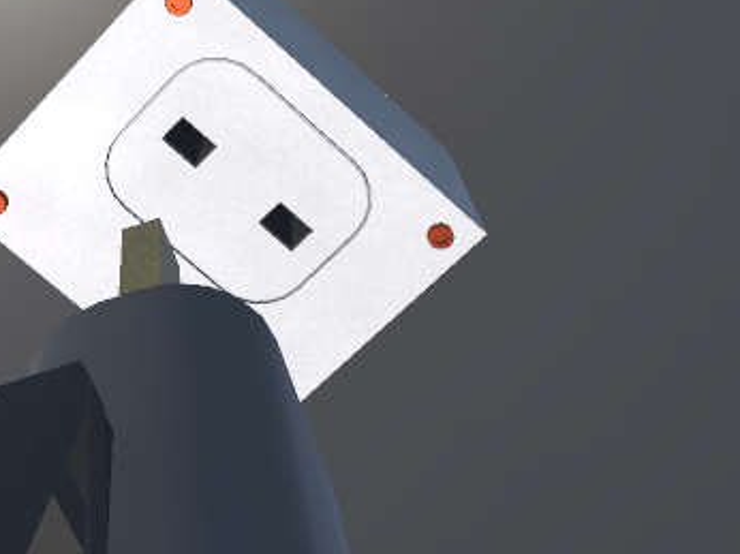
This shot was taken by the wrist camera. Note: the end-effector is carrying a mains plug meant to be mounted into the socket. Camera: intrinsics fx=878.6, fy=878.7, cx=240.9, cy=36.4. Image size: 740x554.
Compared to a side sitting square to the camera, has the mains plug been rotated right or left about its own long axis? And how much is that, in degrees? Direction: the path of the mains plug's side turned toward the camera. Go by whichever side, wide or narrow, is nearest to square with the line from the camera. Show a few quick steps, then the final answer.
Across its leading end, its midline runs from x=167, y=332 to x=202, y=321
Square to the camera, that would run from x=166, y=328 to x=203, y=325
So it's rolled about 16° left
So: 16 degrees left
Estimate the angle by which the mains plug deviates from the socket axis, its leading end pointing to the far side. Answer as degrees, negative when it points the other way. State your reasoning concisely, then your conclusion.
Leading end at x=185, y=326
20 mm back along its center line: x=193, y=477
If it were straight, that would be at x=157, y=457
The difference has a component of 16.1 px to the far side
At about 9.8 px/mm, that's 16.1 / 9.8 = 1.6 mm
Its rear end leans asin(1.6 / 20) = 5° that way, so its leading end points to the near side
So: -5
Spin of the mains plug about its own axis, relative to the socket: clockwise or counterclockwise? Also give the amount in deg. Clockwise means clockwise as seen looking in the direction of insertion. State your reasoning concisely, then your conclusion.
Across its leading end, its midline runs from x=167, y=332 to x=202, y=321
Matched to the socket, that would run from x=173, y=338 to x=197, y=314
So it's rolled about 30° clockwise
So: 30 degrees clockwise
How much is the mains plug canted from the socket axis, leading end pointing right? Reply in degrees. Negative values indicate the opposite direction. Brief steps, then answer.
Leading end at x=185, y=326
20 mm back along its center line: x=193, y=477
If it were straight, that would be at x=157, y=457
The difference has a component of 39.2 px right
At about 11.59 px/mm, that's 39.2 / 11.59 = 3.4 mm
Its rear end leans asin(3.4 / 20) = 10° that way, so its leading end points left
So: -10
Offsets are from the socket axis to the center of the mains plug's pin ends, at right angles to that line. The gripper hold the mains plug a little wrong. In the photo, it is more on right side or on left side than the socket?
Left side
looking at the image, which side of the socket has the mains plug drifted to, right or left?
left
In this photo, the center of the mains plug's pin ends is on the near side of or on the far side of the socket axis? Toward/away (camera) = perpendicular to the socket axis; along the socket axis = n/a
Near side
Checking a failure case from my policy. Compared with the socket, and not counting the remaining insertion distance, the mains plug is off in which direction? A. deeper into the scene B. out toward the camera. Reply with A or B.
B
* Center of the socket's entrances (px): x=237, y=185
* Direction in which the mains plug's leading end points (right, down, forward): [-0.10, -0.35, 0.93]
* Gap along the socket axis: 53.0 mm
